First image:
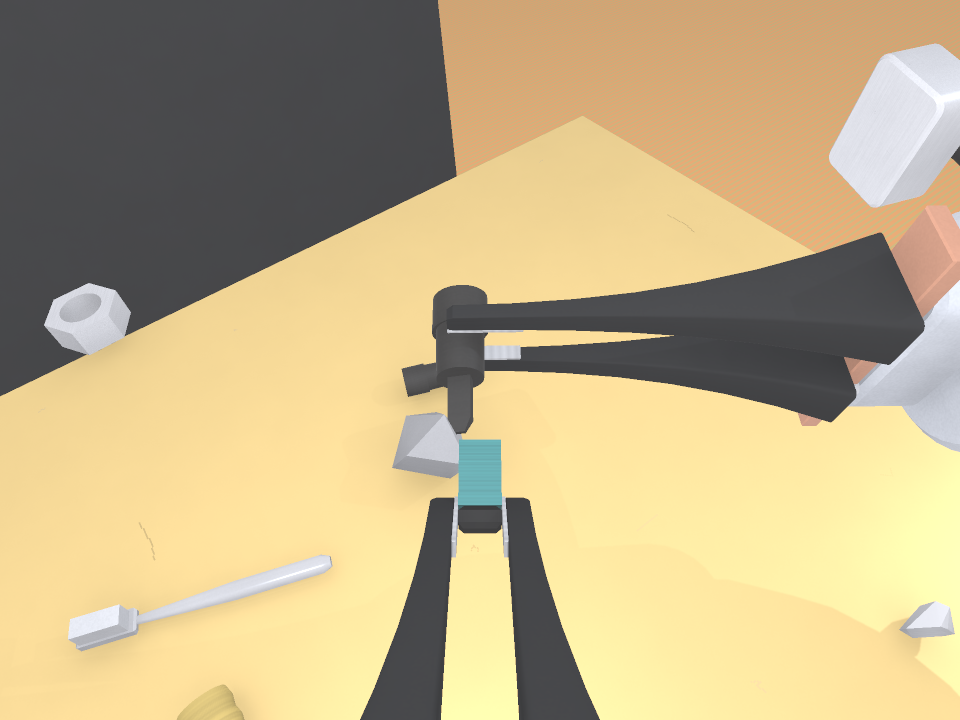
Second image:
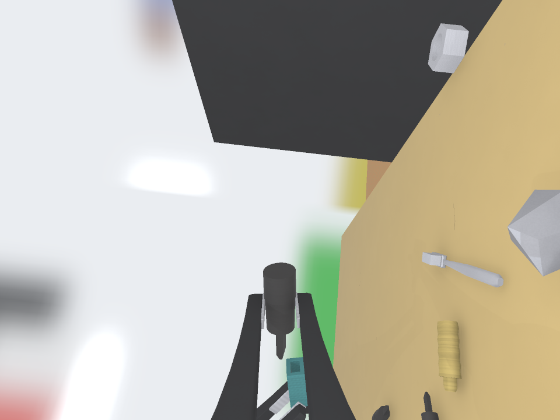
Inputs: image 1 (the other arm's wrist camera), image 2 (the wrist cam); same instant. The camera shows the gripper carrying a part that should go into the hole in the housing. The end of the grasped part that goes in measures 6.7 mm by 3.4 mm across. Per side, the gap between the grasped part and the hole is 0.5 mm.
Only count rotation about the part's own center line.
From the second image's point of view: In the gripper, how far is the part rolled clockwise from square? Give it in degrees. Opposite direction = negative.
12

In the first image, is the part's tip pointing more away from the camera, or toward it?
toward

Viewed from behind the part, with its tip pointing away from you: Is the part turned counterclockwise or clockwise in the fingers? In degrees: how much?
12 deg clockwise

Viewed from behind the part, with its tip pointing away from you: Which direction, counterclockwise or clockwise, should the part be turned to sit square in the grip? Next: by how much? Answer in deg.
12 deg counterclockwise
